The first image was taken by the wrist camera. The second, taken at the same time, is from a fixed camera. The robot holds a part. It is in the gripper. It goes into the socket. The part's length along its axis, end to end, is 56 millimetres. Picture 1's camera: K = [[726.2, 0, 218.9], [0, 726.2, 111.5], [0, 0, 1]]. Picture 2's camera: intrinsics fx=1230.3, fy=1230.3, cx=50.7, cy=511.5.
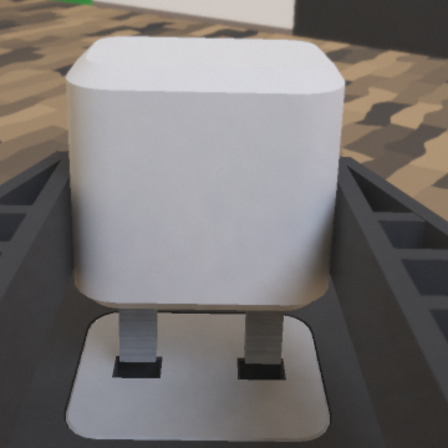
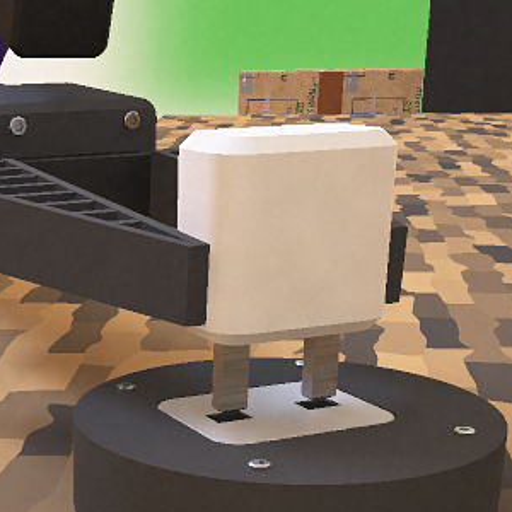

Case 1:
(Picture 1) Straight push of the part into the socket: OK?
Yes. It's lined up and straight, so slide it straight in.
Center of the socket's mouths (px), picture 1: [199, 367]
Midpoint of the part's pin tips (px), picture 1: [200, 358]
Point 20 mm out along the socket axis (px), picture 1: [201, 268]
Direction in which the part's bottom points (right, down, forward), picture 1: [-0.02, 0.95, 0.31]
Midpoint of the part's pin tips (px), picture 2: [274, 402]
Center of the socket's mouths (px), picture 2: [273, 410]
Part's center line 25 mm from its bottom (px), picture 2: [280, 286]
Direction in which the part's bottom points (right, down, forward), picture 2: [0.02, 0.93, 0.37]
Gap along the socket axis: 1.8 mm
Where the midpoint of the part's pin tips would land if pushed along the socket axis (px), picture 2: [274, 410]
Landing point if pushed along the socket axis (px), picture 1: [200, 366]
